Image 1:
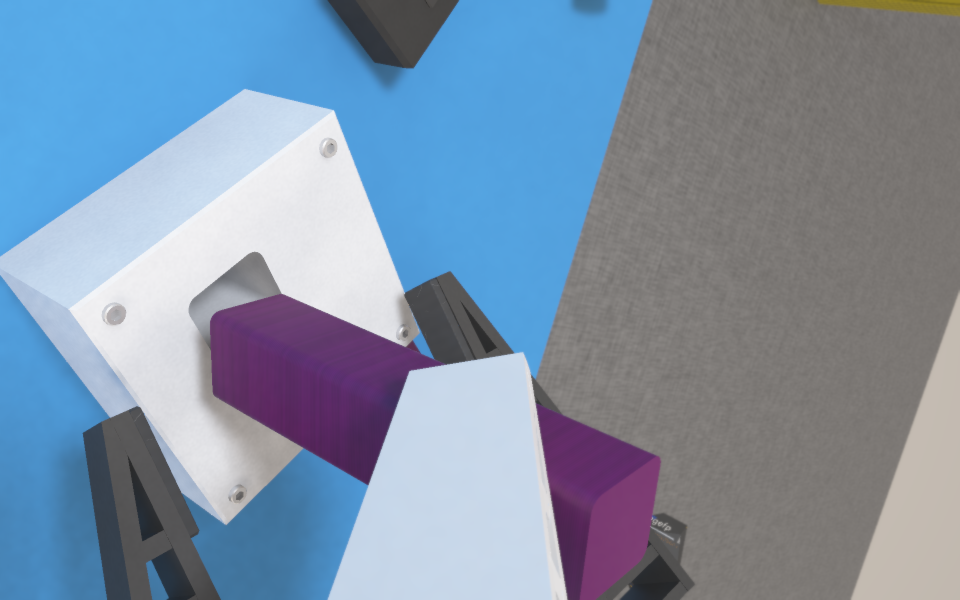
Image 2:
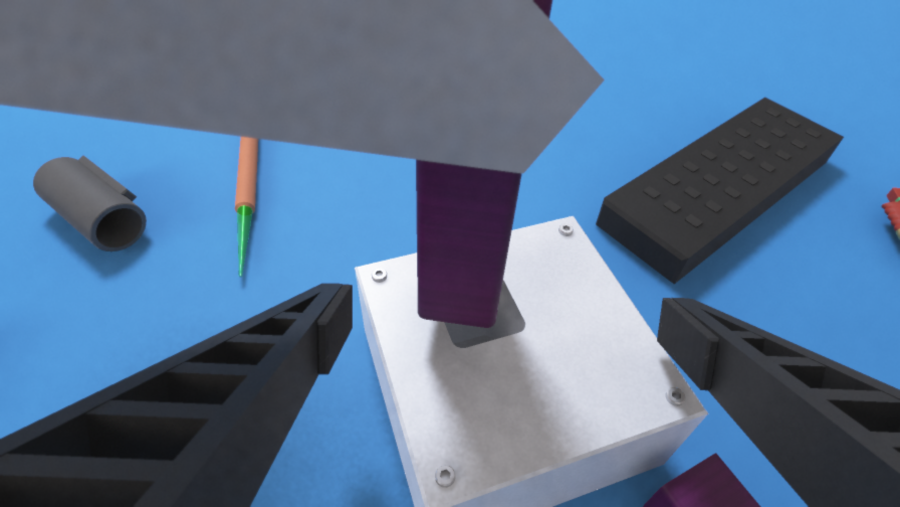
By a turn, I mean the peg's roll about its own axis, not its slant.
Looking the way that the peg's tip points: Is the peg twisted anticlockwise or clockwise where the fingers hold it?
Clockwise

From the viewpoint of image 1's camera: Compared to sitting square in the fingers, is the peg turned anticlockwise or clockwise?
Clockwise

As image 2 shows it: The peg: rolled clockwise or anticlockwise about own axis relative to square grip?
Clockwise

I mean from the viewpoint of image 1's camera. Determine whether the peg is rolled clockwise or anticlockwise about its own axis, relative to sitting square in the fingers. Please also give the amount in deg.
Clockwise, 30°
